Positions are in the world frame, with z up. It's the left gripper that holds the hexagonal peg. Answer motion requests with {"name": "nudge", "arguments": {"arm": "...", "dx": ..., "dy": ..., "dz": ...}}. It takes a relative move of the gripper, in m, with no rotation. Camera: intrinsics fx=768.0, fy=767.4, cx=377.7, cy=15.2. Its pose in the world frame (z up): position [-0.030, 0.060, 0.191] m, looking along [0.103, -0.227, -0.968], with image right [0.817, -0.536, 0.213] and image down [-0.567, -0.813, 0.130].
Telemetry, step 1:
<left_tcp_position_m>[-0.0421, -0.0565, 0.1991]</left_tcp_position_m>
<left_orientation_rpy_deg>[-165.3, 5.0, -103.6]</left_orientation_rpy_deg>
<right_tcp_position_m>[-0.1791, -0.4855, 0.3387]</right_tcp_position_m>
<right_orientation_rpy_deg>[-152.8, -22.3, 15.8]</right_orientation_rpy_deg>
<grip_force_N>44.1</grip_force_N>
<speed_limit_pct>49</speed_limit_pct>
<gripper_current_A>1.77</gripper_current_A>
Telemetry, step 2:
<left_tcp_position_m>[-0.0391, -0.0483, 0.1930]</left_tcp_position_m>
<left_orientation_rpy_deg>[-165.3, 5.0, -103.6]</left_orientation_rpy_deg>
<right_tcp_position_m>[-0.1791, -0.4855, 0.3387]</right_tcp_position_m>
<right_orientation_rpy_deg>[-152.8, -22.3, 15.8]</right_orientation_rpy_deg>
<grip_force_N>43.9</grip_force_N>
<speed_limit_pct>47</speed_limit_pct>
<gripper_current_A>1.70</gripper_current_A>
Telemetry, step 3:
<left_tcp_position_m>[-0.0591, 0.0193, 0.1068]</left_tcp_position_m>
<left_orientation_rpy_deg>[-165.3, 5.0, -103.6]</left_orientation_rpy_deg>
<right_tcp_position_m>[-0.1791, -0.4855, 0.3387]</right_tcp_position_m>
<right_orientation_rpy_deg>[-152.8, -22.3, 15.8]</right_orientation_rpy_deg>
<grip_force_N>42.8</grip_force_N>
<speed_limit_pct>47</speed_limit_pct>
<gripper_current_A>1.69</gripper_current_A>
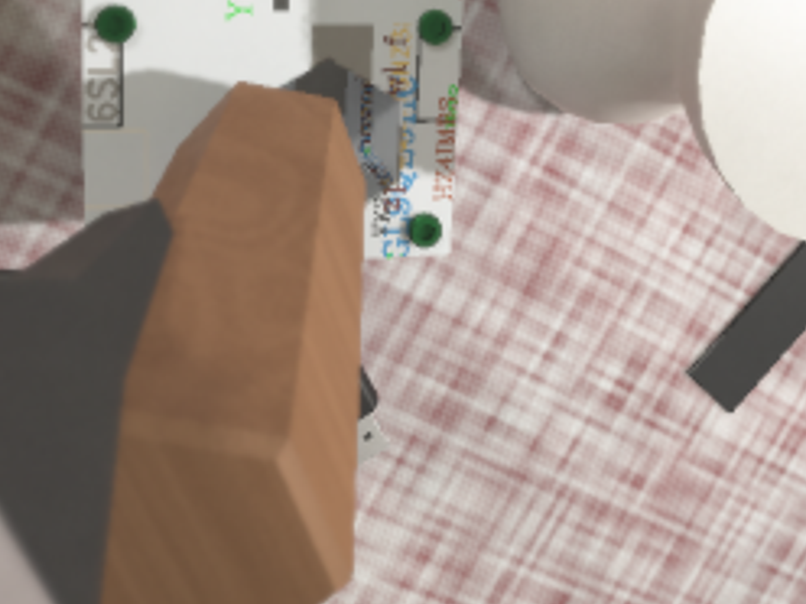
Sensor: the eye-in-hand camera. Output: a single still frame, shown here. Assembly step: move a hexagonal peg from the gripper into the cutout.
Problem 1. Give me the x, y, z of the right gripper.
[-0.1791, -0.4855, 0.3387]

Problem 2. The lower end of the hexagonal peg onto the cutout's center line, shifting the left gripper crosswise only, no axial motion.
{"name": "nudge", "arguments": {"arm": "left", "dx": 0.0082, "dy": -0.0067, "dz": 0.0000}}

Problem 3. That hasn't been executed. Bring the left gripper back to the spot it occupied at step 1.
{"name": "nudge", "arguments": {"arm": "left", "dx": 0.0170, "dy": -0.0758, "dz": 0.0923}}
